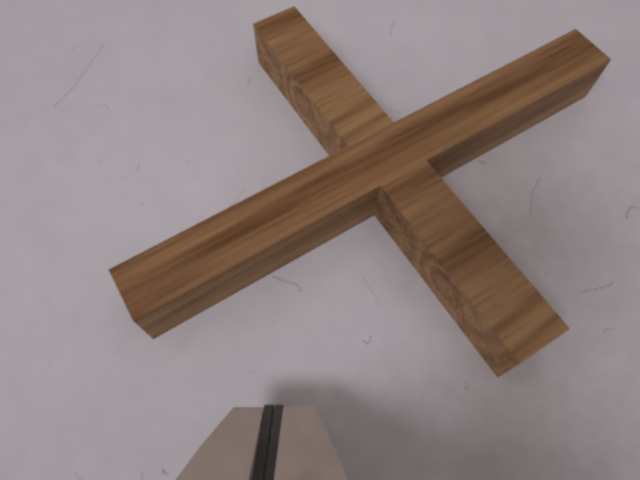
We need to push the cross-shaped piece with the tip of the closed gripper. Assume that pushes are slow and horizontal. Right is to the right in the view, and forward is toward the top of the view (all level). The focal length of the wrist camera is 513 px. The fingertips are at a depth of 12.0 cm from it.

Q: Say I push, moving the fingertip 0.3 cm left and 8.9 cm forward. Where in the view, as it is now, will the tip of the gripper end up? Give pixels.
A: (275, 129)

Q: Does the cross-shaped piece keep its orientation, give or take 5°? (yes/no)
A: no
